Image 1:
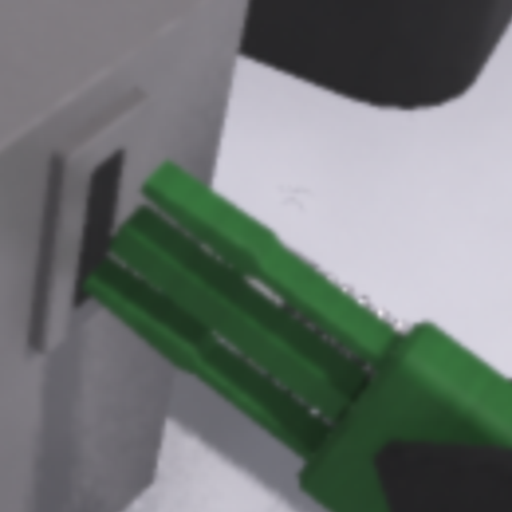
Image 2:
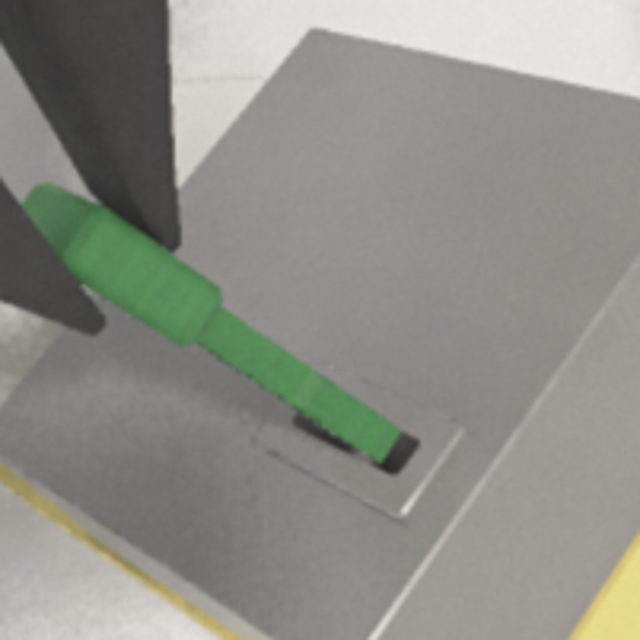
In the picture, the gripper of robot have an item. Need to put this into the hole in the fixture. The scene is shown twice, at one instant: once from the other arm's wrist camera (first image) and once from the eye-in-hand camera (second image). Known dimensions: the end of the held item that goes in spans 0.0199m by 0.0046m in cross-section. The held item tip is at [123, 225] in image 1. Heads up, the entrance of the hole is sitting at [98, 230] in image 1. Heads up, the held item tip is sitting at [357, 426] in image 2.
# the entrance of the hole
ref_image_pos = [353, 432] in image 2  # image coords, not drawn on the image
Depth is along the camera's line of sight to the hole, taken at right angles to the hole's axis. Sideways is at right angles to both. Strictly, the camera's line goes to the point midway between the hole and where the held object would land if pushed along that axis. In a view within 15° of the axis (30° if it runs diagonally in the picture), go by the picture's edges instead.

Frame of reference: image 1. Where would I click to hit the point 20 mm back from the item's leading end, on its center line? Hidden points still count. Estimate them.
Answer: [286, 348]
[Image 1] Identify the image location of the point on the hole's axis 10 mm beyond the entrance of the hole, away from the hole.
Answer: [175, 282]
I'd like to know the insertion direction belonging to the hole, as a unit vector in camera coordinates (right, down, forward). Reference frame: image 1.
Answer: [-0.73, -0.46, 0.50]
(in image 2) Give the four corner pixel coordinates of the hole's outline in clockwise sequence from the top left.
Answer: [314, 389], [423, 441], [396, 478], [288, 423]
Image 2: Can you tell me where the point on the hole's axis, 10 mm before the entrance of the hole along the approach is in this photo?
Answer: [311, 387]
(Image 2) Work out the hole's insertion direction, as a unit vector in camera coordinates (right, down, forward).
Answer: [0.47, 0.59, 0.66]
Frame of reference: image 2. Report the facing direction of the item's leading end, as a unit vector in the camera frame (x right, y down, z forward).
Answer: [0.69, 0.53, 0.49]
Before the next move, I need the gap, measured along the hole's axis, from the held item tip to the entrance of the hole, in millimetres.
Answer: 3.0
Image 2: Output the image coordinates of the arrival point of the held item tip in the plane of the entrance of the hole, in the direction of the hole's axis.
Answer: [369, 439]
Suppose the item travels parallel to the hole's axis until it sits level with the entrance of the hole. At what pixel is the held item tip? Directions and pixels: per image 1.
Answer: [101, 209]
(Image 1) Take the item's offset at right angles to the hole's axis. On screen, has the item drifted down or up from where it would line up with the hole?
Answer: Up
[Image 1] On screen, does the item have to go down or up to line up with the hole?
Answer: Down
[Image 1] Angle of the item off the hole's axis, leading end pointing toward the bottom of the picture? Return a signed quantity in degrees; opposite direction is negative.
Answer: -3
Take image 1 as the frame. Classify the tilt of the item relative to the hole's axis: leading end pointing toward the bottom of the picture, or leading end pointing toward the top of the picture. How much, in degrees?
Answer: 3 degrees up
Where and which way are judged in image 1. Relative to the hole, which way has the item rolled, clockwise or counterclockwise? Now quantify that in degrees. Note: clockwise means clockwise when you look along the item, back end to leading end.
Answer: 5 degrees clockwise
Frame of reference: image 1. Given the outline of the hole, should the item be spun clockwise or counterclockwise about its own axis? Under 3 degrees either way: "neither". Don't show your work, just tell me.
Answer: Counterclockwise
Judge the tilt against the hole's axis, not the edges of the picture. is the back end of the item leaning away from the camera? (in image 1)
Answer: yes
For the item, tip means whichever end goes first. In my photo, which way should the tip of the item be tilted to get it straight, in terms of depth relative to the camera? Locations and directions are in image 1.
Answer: Away from the camera
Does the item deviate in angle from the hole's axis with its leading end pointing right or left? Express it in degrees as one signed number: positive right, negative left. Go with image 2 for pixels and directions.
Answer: 11
